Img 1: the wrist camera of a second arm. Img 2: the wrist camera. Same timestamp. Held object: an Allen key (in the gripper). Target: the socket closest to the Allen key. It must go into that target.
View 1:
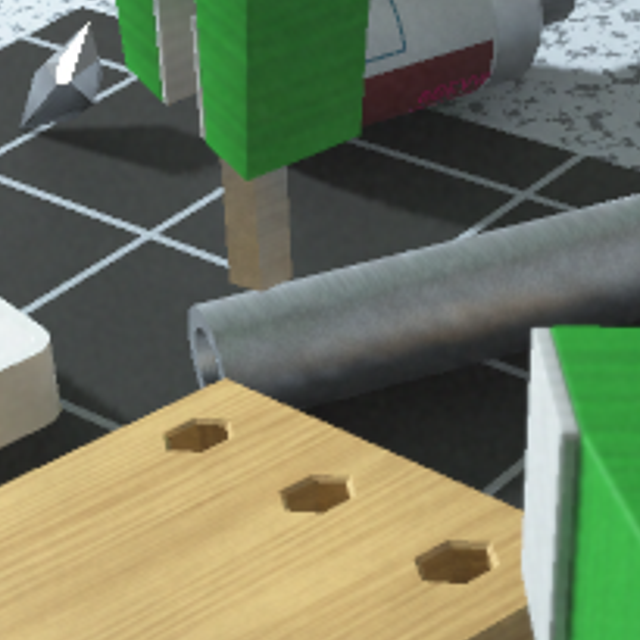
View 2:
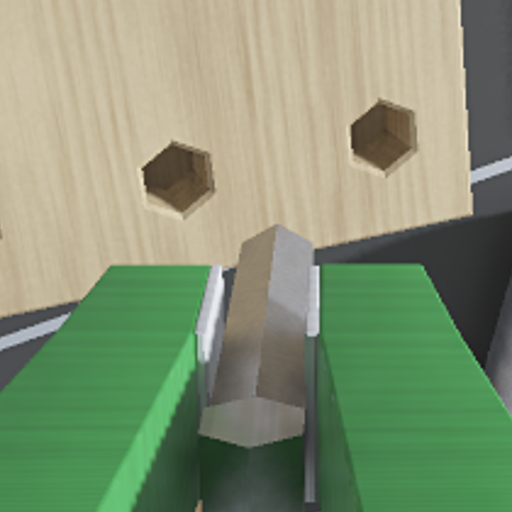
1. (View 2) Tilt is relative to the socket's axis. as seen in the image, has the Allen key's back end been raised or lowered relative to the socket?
it's been raised.
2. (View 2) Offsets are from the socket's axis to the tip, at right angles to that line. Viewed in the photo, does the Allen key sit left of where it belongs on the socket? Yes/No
No
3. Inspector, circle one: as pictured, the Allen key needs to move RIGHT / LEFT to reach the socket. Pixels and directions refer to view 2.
Left
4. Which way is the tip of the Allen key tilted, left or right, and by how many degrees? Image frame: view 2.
Right, 18 degrees
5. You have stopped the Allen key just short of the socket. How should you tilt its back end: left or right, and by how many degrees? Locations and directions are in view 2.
Right, 18°
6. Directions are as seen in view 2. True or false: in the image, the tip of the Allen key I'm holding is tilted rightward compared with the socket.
True
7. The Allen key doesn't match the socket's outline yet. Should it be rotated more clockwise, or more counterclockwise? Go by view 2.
It should be rotated more counterclockwise.
